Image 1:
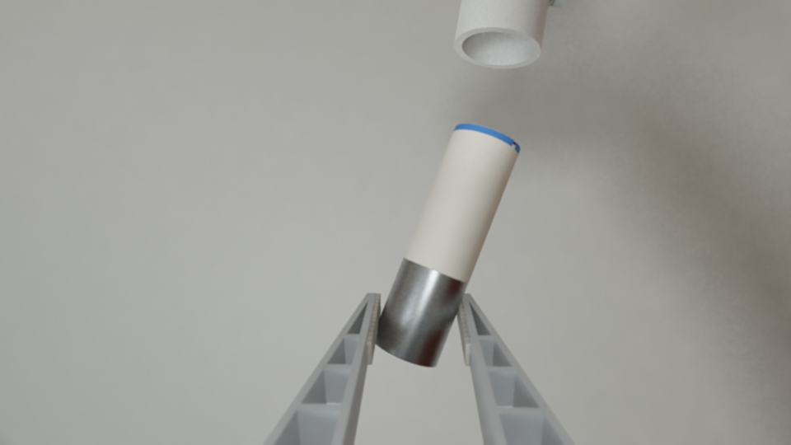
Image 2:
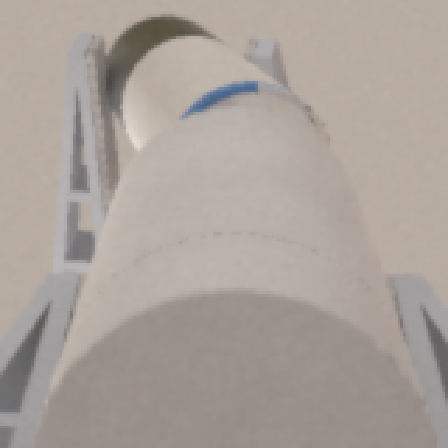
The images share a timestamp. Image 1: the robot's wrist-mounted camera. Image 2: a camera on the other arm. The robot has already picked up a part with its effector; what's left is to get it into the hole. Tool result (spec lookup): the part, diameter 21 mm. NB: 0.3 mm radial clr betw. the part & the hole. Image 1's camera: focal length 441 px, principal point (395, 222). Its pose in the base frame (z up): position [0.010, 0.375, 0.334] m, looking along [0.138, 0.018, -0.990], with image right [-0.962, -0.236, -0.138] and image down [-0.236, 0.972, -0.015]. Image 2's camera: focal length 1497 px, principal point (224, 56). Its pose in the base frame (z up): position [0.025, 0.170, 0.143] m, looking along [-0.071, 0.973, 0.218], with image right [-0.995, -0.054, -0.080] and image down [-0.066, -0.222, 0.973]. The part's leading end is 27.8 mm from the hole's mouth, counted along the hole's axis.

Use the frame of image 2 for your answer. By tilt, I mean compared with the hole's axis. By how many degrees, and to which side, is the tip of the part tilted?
12° to the right
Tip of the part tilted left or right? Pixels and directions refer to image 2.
Right
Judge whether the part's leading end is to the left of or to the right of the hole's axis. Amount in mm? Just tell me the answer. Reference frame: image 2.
Right, 2 mm
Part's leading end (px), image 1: (487, 137)
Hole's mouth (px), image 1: (496, 49)
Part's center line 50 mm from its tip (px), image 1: (427, 289)
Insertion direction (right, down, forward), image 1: [0.18, -0.98, 0.06]
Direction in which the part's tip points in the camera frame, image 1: [0.37, -0.93, 0.05]
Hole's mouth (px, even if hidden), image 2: (235, 231)
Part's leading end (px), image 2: (251, 168)
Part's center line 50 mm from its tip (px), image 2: (184, 97)
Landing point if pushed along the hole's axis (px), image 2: (253, 229)
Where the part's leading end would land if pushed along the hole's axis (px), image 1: (502, 51)
